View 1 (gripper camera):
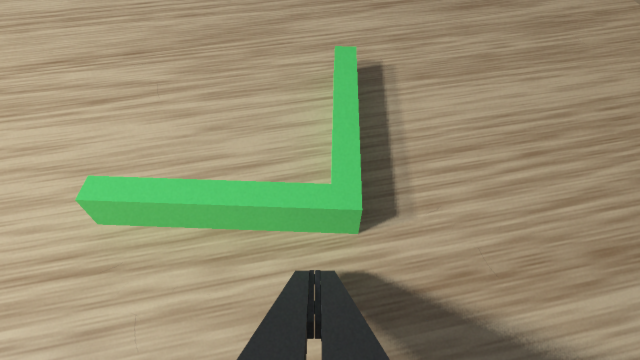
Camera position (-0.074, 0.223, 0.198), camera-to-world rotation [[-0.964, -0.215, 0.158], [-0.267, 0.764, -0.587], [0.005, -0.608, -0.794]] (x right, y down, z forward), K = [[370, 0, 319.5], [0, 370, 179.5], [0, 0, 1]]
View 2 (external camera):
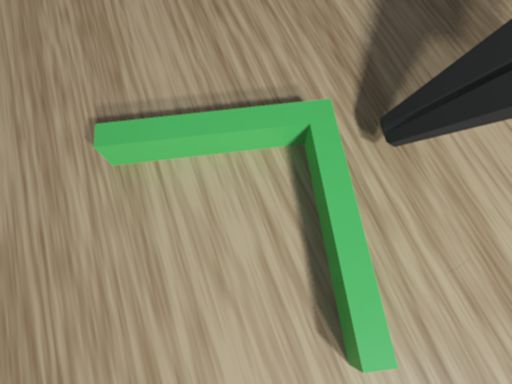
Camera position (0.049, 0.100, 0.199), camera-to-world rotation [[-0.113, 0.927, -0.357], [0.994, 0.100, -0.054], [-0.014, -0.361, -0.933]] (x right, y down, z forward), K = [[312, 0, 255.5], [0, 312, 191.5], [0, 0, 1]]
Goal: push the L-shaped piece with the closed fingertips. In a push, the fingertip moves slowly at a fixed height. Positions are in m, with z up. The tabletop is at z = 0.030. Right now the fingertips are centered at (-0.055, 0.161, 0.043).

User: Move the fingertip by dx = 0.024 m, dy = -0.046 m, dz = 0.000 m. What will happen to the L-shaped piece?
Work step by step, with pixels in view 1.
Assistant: The push goes from (314, 276) to (295, 184).
In view 1, it goes mostly up.
The center of mass is at (286, 160).
The push's line passes through the center of mass.
Pushing up, through the center of mass, slides it with almost no turn.
Answer: It slides along with almost no turn.

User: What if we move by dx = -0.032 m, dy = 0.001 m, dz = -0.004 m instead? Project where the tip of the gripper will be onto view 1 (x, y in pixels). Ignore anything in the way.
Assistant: (384, 301)

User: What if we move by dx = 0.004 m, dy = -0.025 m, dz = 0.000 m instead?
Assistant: (321, 227)

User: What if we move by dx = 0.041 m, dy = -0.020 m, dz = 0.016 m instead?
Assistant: (240, 199)

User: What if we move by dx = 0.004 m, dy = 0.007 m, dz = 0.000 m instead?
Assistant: (302, 288)

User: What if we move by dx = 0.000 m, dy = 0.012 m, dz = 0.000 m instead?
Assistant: (306, 303)
